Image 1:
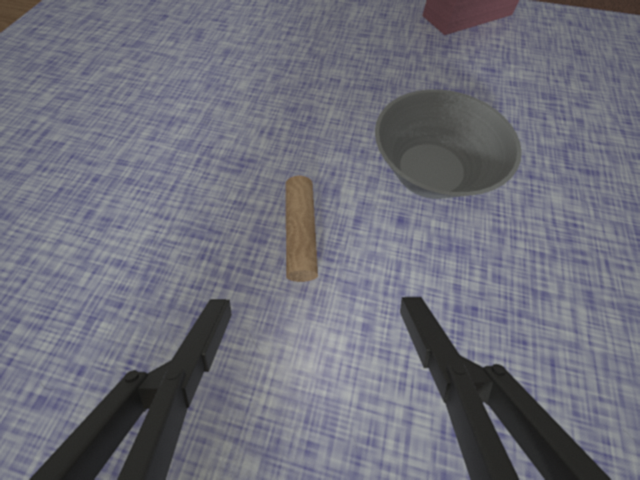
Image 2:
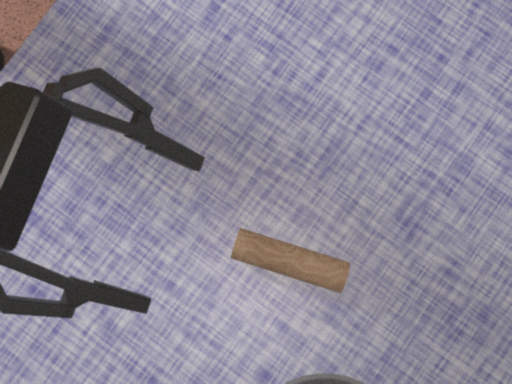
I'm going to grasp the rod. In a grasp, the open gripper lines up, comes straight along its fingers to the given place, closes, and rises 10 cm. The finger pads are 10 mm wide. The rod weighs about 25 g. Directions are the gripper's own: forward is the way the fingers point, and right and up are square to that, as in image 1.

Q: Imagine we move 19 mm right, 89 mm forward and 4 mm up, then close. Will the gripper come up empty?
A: No.
